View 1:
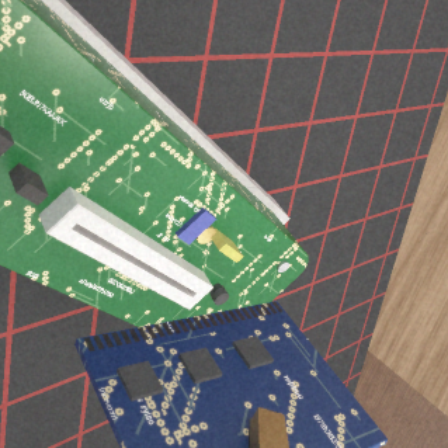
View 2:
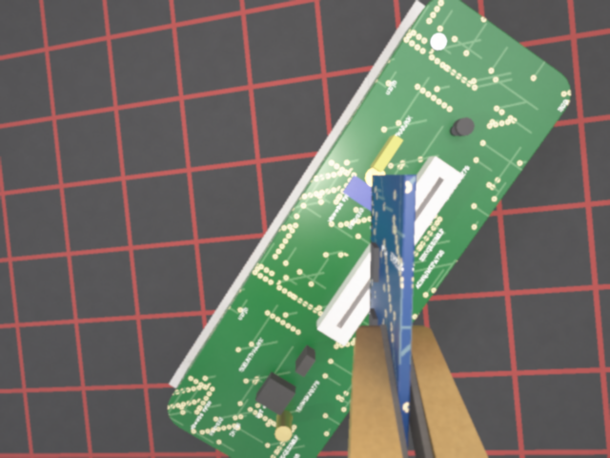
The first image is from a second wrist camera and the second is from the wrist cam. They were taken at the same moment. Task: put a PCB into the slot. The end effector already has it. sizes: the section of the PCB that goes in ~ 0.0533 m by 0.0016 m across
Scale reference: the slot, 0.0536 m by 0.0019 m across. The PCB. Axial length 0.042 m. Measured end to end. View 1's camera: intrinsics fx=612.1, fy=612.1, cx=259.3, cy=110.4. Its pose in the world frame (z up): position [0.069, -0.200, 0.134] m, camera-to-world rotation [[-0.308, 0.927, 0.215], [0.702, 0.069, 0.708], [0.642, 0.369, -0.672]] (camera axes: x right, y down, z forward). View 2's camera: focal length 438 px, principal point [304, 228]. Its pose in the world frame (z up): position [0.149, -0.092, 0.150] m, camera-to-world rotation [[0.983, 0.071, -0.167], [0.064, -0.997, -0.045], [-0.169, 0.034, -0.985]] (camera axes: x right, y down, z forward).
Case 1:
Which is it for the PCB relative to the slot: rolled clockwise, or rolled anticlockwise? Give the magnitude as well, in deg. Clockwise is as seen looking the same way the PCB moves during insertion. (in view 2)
33 degrees anticlockwise
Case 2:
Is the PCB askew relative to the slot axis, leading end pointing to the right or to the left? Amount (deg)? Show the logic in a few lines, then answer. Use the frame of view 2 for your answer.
Leading end at [372, 289]
30 mm back along its center line: [392, 337]
If it were straight, that would be at [401, 341]
The difference has a component of 8.9 px to the left
At about 6.05 px/mm, that's 8.9 / 6.05 = 1.5 mm
Its back end leans asin(1.5 / 30) = 3° that way, so its leading end points to the right
Answer: 3 degrees right
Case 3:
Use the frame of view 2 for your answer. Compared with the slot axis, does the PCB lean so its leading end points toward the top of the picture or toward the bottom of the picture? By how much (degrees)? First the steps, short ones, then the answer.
Leading end at [372, 289]
30 mm back along its center line: [392, 337]
If it were straight, that would be at [401, 341]
The difference has a component of 4.3 px toward the top of the picture
At about 5.77 px/mm, that's 4.3 / 5.77 = 0.7 mm
Its back end leans asin(0.7 / 30) = 1° that way, so its leading end points toward the bottom of the picture
Answer: 1 degree down
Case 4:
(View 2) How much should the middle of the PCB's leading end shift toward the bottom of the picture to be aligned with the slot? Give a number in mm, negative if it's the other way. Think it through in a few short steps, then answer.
Leading end at [372, 289], slot at [388, 254]
Gap along the axis ≈ 27.5 mm
Pushed straight in, it lands at [358, 263]
Its miss has a component of 8.6 px toward the bottom of the picture
Scale that way ≈ 3.33 px/mm
Offset = 8.6 / 3.33 = 2.6 mm
Answer: -2.6
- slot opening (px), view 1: [141, 264]
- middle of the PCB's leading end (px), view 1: [187, 319]
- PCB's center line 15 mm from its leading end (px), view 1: [219, 370]
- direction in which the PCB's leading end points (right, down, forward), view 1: [-0.54, -0.48, 0.69]
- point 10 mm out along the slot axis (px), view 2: [396, 262]
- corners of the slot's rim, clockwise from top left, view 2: [438, 177], [444, 180], [341, 328], [336, 325]
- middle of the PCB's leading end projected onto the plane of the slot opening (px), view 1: [142, 239]
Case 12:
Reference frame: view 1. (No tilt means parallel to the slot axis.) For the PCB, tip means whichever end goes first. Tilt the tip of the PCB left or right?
Right
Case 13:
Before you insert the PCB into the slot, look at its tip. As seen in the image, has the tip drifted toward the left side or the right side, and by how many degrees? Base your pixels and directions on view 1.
The left side, 3 degrees
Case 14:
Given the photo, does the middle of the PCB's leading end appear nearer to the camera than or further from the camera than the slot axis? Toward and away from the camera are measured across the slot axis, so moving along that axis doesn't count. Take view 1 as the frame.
nearer
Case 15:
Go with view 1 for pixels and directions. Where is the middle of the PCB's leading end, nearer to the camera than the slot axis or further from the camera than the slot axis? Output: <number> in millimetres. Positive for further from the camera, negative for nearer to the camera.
-8.7
